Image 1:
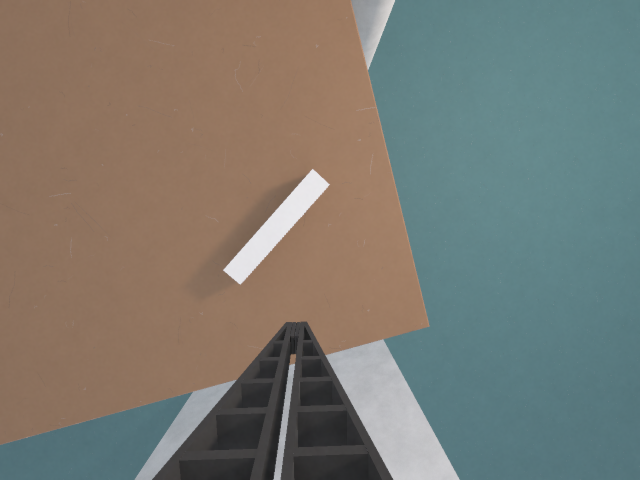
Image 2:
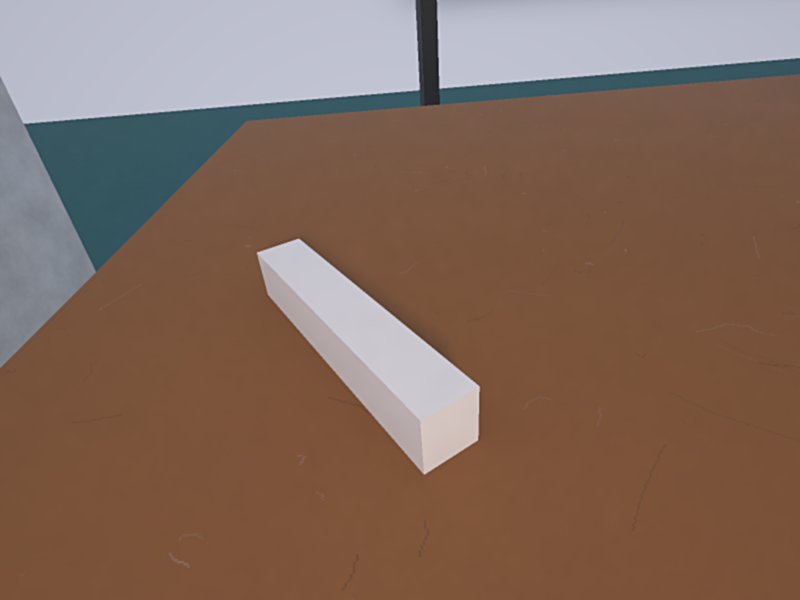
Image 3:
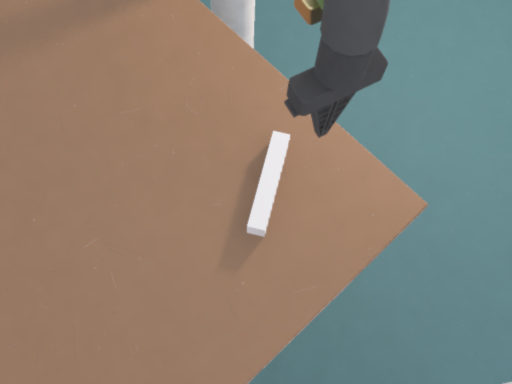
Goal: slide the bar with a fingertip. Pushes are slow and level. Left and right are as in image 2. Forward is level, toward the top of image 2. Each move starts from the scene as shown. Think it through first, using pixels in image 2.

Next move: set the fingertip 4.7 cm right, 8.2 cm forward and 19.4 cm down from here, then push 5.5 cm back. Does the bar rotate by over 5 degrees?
Center of mass: (346, 328)
Path: (350, 268) to (341, 324)
Looking along the push, its line passes 0.3 cm right of the center of mass.
The fingertip meets that side 56° from head-on, so it slides along it, and the force ends up right of the center of mass.
That turns it counterclockwise.
Answer: Yes

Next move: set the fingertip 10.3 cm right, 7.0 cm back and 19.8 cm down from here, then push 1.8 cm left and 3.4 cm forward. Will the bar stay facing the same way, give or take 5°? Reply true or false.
Center of mass: (346, 328)
Path: (485, 503) to (425, 424)
Looking along the push, its line passes 0.3 cm right of the center of mass.
That leaves almost no lever to turn it.
Answer: true
